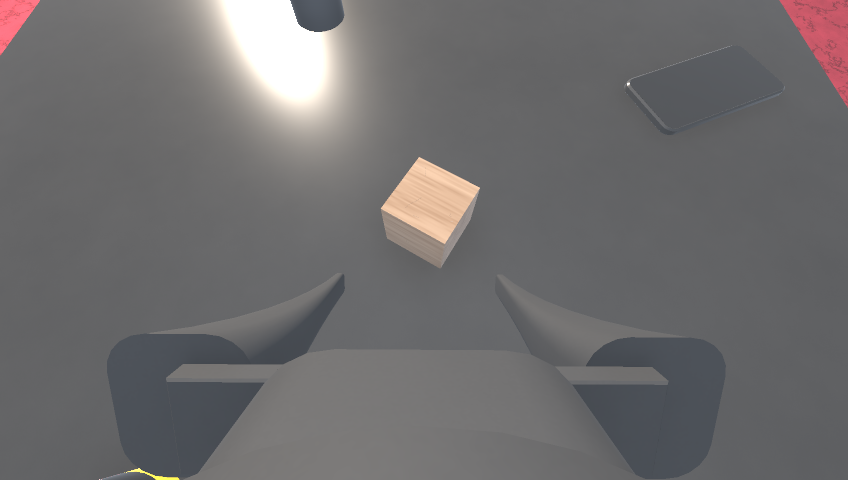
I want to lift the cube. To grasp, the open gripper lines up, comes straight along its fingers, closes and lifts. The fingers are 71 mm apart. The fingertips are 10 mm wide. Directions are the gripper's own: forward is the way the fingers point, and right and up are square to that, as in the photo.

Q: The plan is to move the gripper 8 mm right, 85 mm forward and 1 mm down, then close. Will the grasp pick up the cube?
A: No

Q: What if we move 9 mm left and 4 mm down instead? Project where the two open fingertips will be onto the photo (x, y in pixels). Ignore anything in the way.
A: [325, 290] and [475, 292]

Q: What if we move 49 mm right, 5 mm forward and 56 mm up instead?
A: [450, 161] and [606, 163]

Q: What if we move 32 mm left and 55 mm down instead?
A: [284, 387] and [426, 387]

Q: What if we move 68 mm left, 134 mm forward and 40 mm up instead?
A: [296, 183] and [382, 184]

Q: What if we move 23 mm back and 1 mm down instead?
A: [332, 302] and [506, 304]

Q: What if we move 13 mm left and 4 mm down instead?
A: [317, 290] and [467, 291]

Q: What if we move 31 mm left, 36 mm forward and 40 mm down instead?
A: [308, 325] and [427, 326]

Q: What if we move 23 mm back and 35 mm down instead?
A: [335, 378] and [502, 379]
